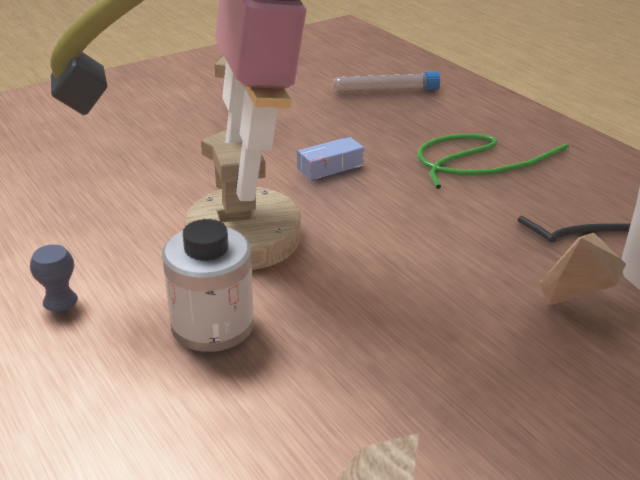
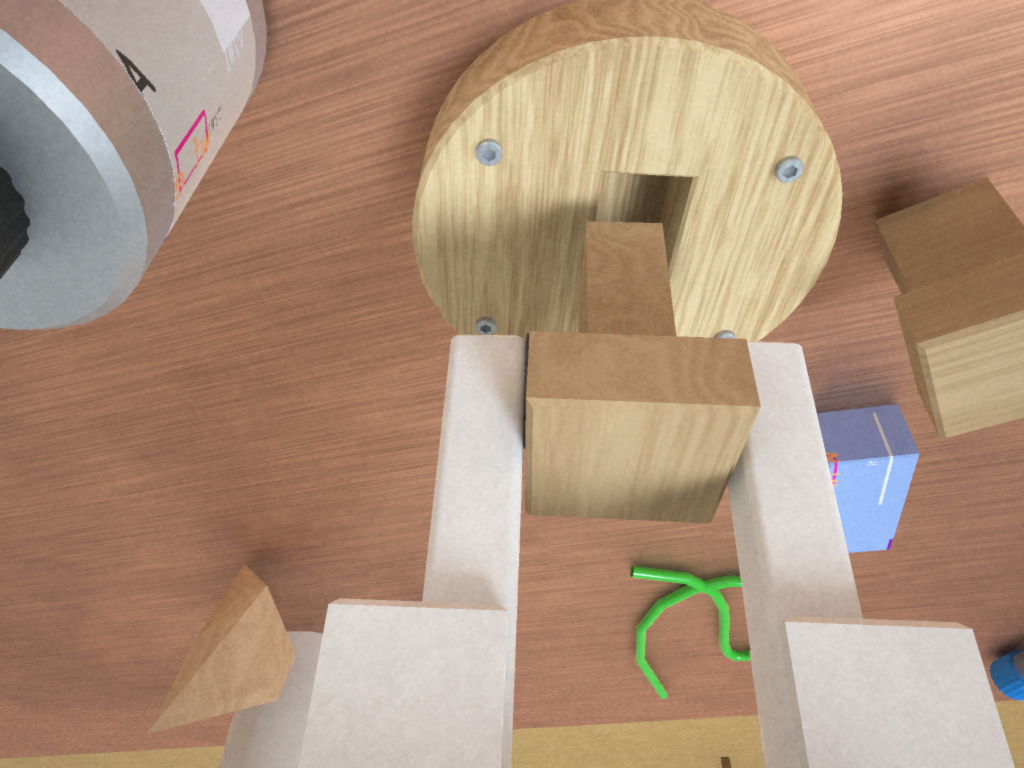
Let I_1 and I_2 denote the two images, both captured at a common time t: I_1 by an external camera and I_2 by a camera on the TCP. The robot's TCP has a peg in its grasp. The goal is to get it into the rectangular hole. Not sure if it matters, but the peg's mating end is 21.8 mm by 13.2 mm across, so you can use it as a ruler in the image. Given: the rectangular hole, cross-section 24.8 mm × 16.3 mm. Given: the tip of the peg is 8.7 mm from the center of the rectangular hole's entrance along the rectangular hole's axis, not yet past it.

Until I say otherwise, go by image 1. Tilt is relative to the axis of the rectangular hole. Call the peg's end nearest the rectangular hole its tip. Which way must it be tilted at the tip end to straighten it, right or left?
right
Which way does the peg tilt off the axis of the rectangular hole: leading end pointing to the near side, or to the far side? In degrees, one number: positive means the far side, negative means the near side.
1
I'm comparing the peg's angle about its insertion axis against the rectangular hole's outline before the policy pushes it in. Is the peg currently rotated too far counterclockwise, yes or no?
Yes.
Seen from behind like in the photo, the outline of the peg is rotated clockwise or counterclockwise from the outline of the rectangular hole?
counterclockwise
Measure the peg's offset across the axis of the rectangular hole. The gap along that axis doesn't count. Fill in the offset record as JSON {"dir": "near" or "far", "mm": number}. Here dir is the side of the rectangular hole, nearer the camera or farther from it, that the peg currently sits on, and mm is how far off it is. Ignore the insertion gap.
{"dir": "near", "mm": 4}
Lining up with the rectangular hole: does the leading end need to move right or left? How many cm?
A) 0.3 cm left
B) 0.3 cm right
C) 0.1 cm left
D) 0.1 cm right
A
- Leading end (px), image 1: (238,206)
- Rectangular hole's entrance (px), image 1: (235,214)
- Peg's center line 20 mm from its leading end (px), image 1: (238,182)
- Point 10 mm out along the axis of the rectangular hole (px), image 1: (235,202)
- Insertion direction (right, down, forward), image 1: [-0.02, 0.82, 0.57]
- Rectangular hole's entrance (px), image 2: (636,233)
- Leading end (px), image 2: (617,269)
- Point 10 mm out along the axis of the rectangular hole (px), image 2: (640,266)
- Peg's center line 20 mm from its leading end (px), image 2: (622,348)
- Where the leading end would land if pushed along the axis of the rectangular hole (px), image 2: (614,241)
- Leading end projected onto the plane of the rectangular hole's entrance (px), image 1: (239,216)
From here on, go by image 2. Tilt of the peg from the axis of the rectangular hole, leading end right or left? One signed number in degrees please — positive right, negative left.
2
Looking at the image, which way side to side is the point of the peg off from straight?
Right
